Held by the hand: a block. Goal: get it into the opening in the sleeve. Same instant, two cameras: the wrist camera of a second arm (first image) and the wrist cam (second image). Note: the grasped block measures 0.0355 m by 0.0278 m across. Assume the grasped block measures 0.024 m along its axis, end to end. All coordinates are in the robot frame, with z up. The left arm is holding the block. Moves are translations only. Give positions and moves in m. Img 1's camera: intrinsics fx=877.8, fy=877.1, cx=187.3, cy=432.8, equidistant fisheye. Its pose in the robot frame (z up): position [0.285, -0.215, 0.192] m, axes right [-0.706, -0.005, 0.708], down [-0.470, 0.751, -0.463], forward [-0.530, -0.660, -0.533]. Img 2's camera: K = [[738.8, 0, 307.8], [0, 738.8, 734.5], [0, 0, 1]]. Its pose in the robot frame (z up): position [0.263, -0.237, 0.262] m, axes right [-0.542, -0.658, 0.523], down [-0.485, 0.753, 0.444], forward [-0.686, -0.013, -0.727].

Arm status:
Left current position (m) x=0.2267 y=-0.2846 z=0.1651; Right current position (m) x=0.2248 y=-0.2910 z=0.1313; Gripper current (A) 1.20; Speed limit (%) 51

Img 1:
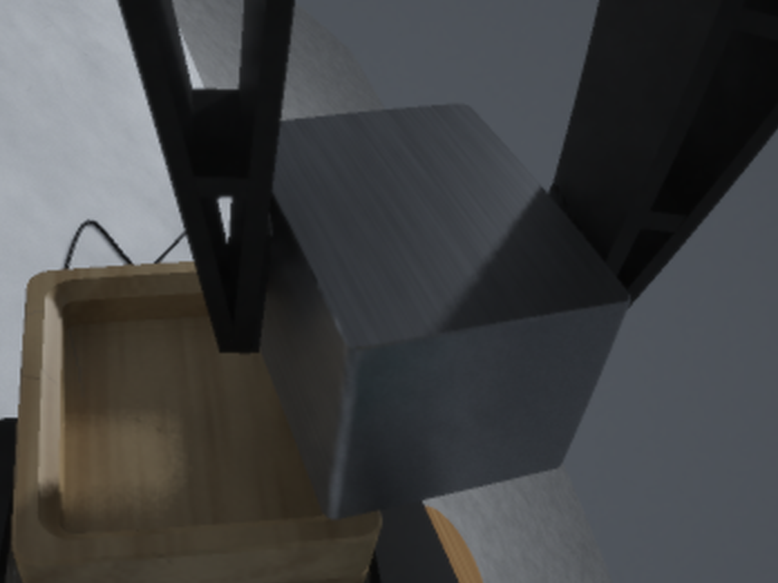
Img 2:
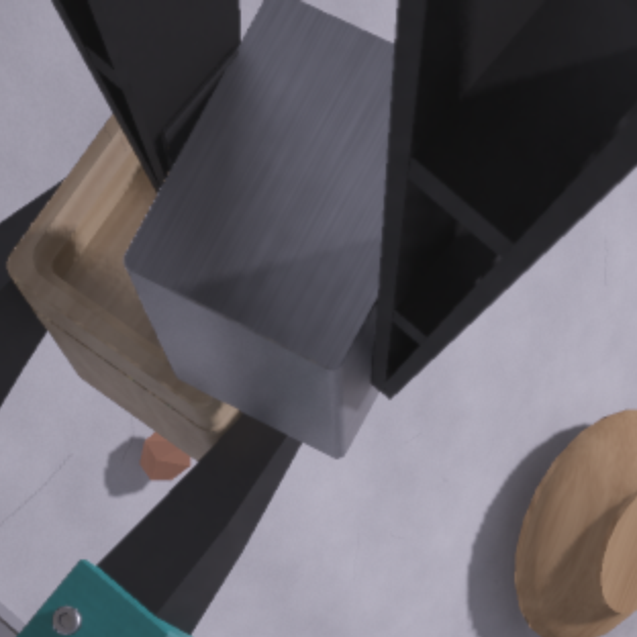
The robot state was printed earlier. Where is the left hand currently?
x=0.2267 y=-0.2846 z=0.1651
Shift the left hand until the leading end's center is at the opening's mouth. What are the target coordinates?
x=0.2420 y=-0.2845 z=0.1466
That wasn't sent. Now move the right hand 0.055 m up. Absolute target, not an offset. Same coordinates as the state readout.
x=0.2248 y=-0.2910 z=0.1863
